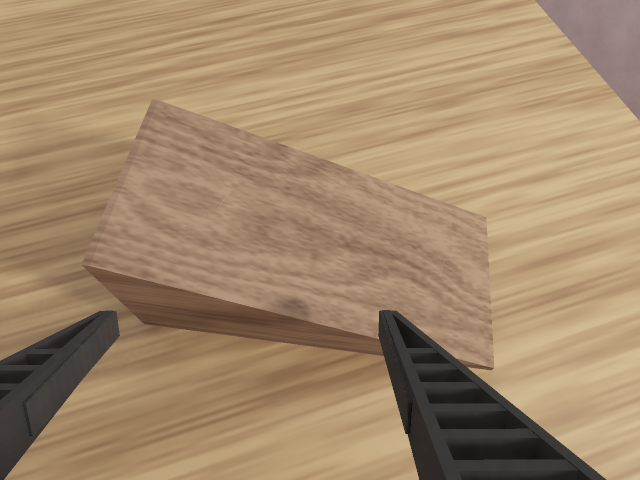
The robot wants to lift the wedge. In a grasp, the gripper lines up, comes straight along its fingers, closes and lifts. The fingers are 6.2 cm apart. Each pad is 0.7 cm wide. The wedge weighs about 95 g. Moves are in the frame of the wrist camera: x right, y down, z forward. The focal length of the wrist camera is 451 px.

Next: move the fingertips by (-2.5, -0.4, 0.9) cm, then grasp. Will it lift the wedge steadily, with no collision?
No.

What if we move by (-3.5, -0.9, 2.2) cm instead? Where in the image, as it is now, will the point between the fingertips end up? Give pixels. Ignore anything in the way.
(140, 276)

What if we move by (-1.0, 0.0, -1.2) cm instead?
(190, 333)

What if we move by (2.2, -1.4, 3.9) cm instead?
(334, 258)

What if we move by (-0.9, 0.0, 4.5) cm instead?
(242, 298)

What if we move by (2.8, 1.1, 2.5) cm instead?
(356, 346)

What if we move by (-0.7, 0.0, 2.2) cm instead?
(238, 308)

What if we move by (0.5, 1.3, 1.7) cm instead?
(276, 358)
